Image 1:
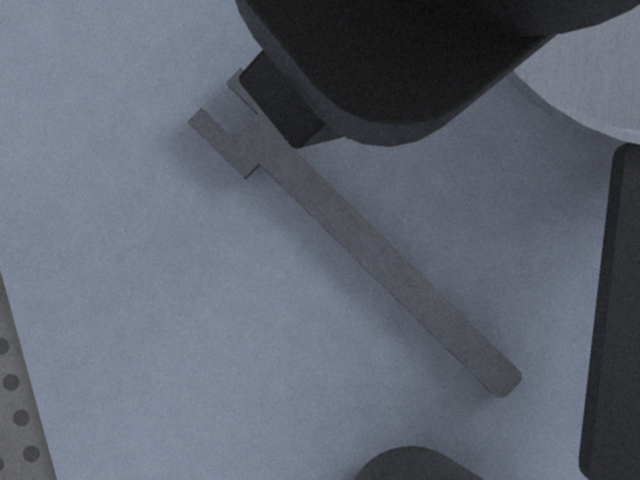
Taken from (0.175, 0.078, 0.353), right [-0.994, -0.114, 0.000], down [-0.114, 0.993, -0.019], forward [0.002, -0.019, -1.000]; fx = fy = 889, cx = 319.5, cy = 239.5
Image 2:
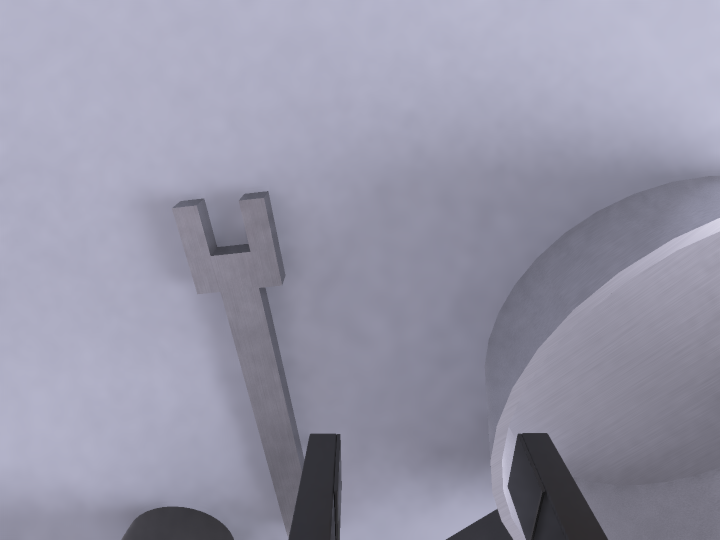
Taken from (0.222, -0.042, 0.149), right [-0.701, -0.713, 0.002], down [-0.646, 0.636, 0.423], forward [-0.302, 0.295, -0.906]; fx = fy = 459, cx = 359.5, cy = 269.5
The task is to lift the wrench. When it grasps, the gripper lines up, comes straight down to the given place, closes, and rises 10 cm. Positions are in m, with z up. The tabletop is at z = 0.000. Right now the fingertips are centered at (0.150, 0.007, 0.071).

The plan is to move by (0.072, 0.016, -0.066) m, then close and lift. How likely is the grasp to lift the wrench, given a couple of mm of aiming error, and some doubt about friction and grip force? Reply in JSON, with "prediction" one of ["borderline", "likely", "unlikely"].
{"prediction": "likely"}

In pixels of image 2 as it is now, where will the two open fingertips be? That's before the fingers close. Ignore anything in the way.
(155, 211) and (277, 211)

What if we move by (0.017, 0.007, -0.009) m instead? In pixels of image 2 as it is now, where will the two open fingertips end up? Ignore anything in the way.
(273, 409) and (436, 409)

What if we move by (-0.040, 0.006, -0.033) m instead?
(419, 452) and (540, 452)

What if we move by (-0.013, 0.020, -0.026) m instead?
(327, 449) and (457, 449)

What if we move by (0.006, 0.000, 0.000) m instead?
(323, 447) and (497, 447)

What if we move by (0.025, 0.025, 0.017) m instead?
(159, 528) and (358, 527)
